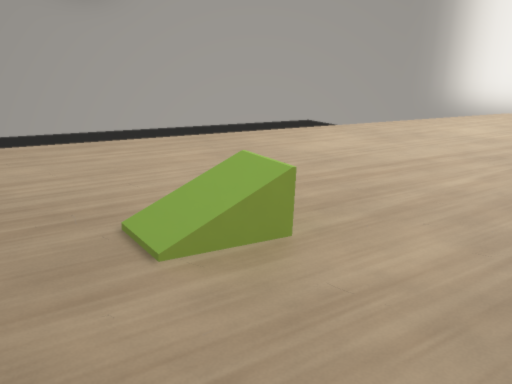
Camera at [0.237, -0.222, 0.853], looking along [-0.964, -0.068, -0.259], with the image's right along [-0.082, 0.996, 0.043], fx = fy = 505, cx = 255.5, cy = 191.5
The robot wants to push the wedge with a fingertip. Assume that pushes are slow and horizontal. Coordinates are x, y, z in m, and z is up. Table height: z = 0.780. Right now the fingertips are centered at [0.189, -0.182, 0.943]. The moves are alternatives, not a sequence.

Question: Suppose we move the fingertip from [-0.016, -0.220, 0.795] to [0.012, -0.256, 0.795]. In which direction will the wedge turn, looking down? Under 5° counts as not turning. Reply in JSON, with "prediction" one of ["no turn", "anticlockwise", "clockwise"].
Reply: {"prediction": "anticlockwise"}

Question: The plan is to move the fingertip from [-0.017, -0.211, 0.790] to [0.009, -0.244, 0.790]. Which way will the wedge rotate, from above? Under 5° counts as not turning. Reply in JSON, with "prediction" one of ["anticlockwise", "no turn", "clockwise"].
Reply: {"prediction": "anticlockwise"}

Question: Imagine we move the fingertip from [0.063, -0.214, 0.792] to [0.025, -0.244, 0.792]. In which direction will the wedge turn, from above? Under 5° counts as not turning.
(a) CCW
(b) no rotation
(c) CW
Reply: a

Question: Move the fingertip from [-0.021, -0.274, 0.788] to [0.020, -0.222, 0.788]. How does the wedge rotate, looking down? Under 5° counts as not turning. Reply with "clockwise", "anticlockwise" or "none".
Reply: clockwise

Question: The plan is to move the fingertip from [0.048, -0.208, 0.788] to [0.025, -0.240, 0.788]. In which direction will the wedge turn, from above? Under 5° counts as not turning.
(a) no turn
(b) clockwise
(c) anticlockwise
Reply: c
